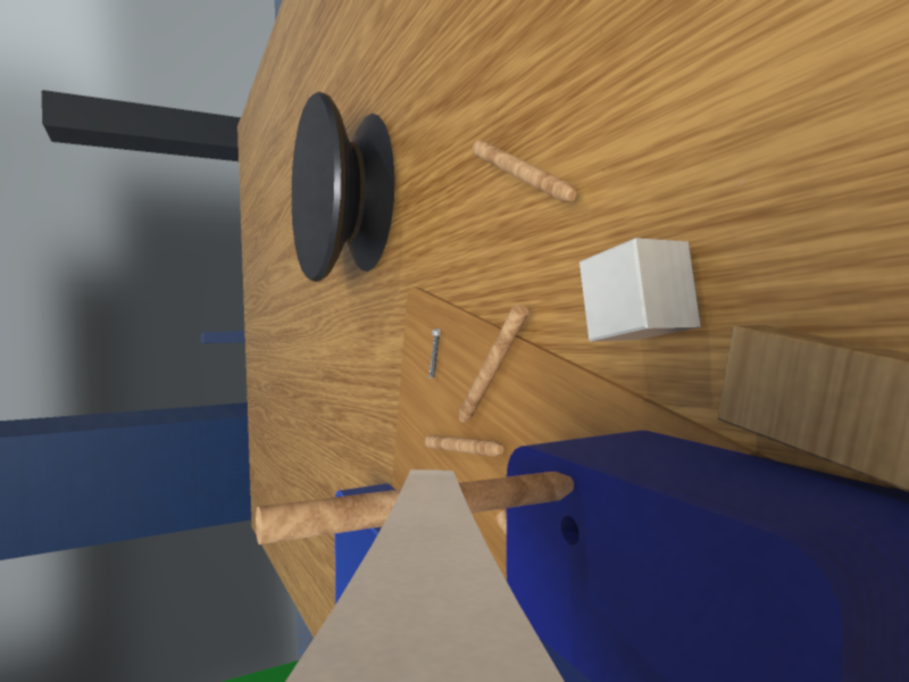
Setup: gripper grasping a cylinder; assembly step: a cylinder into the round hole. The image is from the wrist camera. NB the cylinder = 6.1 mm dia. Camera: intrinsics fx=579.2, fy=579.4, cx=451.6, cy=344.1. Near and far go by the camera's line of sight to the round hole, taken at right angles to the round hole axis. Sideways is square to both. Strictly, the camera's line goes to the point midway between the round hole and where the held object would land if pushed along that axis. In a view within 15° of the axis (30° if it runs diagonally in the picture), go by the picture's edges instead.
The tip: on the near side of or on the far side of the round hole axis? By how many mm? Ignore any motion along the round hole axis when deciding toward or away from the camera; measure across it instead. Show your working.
Tip at (568, 484), round hole at (569, 530)
Gap along the axis ≈ 1.5 mm
Pushed straight in, it lands at (574, 483)
Its miss has a component of 15.5 px to the near side
Scale that way ≈ 2.75 px/mm
Offset = 15.5 / 2.75 = 5.6 mm
Answer: Near side, 5.6 mm
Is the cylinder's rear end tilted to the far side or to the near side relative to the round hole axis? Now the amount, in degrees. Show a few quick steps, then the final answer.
If it were straight, the cylinder would be seen about 53° from end-on
It's seen about 52° from end-on
Its rear end leans 53 - 52 = 1° to the near side, so its tip points to the far side
Answer: Near side, 1°
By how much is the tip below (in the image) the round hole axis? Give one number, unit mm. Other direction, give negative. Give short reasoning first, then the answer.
Tip at (568, 484), round hole at (569, 530)
Gap along the axis ≈ 1.5 mm
Pushed straight in, it lands at (574, 483)
Its miss has a component of 45.2 px toward the top of the picture
Scale that way ≈ 4.79 px/mm
Offset = 45.2 / 4.79 = 9.4 mm
Answer: -9.4
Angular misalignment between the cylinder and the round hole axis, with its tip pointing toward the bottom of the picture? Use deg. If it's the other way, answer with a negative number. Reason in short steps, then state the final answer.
Tip at (568, 484)
50 mm back along its center line: (343, 513)
If it were straight, that would be at (343, 524)
The difference has a component of 9.7 px toward the top of the picture
At about 5.85 px/mm, that's 9.7 / 5.85 = 1.7 mm
Its rear end leans asin(1.7 / 50) = 2° that way, so its tip points toward the bottom of the picture
Answer: 2
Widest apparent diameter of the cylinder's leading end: 16 px
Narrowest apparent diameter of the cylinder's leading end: 9 px
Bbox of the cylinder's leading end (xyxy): [564, 476, 573, 491]
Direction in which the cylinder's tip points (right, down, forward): [0.89, 0.01, 0.46]
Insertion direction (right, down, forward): [0.89, -0.03, 0.46]
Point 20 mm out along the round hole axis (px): (491, 547)
